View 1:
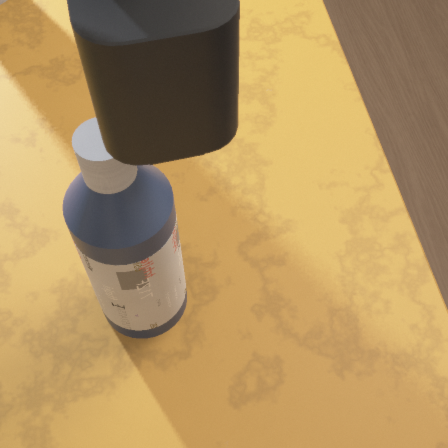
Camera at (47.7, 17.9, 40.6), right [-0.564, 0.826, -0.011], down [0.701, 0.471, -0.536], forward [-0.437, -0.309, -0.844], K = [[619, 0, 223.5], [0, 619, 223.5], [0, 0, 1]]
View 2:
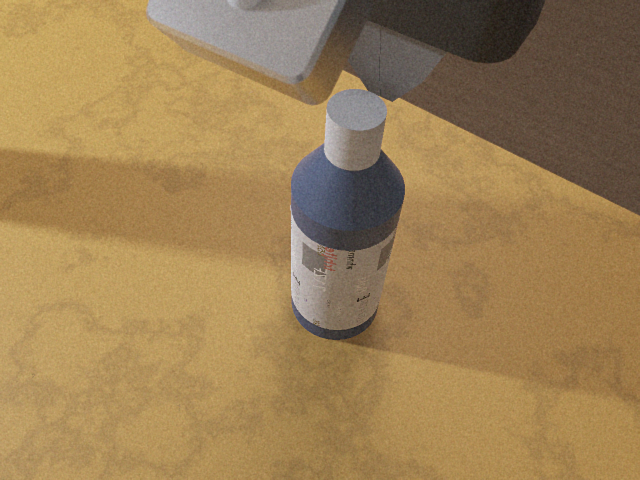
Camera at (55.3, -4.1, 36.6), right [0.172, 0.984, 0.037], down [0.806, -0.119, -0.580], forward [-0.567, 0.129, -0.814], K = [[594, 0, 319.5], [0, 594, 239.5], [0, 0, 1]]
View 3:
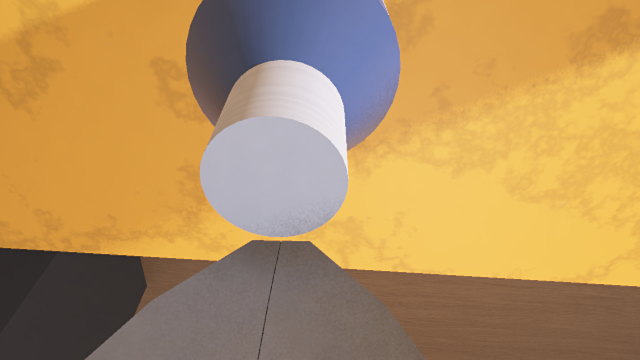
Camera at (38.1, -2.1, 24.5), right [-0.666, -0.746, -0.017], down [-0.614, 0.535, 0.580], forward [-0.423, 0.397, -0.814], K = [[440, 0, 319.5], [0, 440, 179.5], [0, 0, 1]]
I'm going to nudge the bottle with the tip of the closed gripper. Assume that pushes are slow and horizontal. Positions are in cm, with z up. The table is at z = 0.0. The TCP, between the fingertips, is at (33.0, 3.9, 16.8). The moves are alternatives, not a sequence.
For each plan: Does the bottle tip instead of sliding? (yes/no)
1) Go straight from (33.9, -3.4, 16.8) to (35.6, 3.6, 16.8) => yes
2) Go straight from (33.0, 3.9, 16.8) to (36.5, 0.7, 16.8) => yes
